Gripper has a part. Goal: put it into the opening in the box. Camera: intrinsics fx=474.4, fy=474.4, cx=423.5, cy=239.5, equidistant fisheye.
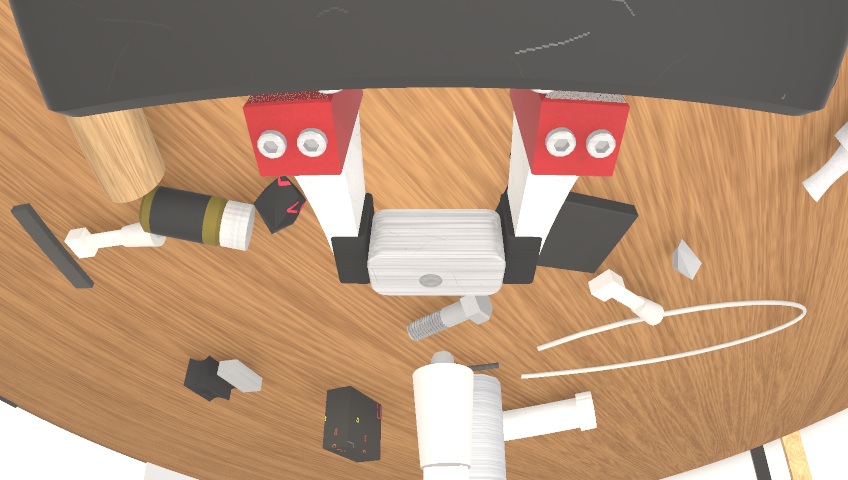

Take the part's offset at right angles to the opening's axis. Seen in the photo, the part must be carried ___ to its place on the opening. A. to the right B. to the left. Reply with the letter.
B
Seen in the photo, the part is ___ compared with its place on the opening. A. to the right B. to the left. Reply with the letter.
A
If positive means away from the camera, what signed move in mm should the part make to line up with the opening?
-5.2 mm
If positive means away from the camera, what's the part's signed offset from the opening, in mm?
+5.2 mm
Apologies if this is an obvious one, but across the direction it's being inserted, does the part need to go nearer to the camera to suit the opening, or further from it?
nearer
